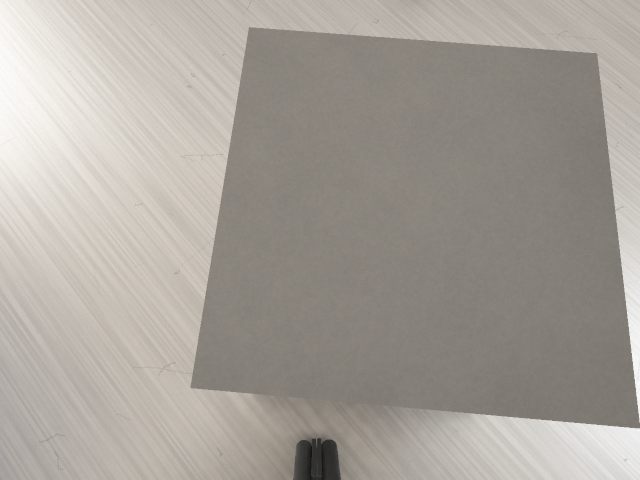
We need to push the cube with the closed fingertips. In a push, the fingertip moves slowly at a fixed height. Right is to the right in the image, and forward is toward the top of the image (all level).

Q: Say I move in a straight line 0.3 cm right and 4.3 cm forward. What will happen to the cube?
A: It slides, and turns clockwise by about 20° (seen from above).
